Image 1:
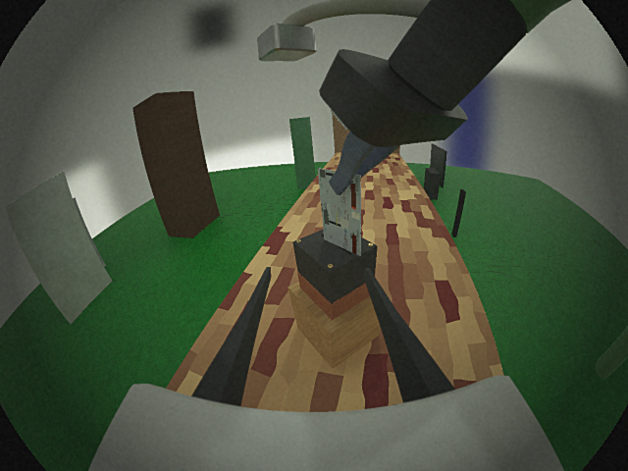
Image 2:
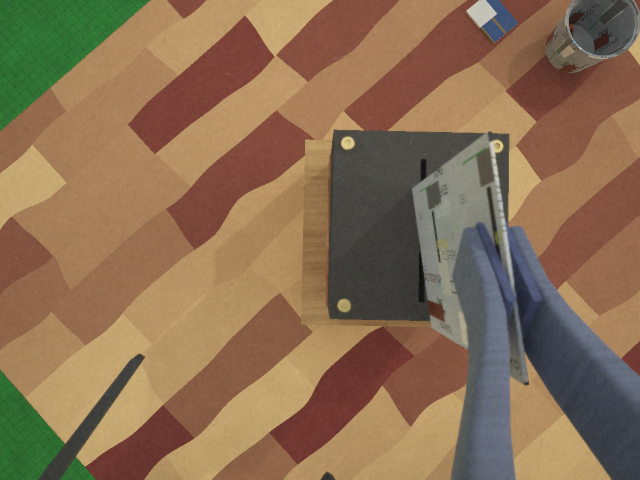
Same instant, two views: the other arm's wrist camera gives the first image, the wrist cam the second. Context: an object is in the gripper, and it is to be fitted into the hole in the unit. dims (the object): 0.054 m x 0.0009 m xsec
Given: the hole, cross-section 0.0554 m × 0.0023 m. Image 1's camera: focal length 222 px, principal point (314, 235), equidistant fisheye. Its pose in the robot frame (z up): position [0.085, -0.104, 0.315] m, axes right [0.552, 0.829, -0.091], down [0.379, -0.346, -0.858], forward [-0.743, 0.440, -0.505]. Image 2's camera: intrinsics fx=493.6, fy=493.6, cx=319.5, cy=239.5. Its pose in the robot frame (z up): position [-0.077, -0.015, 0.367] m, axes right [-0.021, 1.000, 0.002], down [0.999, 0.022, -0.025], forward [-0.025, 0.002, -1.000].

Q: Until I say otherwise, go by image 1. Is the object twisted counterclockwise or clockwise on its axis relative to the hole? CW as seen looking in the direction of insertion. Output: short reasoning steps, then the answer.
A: Across its tip, its midline runs from (325, 239) to (359, 255)
Matched to the hole, that would run from (327, 238) to (356, 257)
So it's rolled about 9° counterclockwise
So: counterclockwise
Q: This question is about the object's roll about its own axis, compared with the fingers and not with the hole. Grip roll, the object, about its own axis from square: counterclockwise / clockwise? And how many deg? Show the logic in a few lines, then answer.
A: Across its tip, its midline runs from (325, 239) to (359, 255)
Square in the fingers, that would run from (326, 238) to (357, 256)
So it's rolled about 6° counterclockwise
So: 6° counterclockwise
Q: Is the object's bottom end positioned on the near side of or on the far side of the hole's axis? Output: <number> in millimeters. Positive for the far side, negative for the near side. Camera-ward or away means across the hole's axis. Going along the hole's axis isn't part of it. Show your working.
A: Image 1: tip at (341, 247), hole at (335, 243)
Image 2: tip at (422, 257), hole at (422, 230)
Let g be the gap along the axis, d the offset away from image 1's camera, and s the offset to the right in image 1
s ≈ 6.5 mm
In image 1 it looks -4.0 mm out along the axis: 0.84 g + 0.54 d - 0.01 s = -4.0
In image 2 it looks 10.3 mm across the axis (down is positive): -0.63 d + 0.78 s = 10.3
Solving: g = 0.7 mm, d = -8.3 mm
So: -8.3
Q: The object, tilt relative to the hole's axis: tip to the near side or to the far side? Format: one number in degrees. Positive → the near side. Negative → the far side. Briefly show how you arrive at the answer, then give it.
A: If it were straight, the object would be seen about 56° from end-on
It's seen about 57° from end-on
Its rear end leans 57 - 56 = 1° to the far side, so its tip points to the near side
So: 1
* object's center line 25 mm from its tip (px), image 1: (340, 227)
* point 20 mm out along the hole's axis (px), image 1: (334, 228)
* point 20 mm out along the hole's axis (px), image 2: (434, 227)
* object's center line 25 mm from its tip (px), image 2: (438, 257)
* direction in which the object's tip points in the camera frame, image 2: [0.00, 0.04, 1.00]
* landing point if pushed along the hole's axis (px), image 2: (422, 257)
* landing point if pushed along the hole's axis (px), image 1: (341, 247)
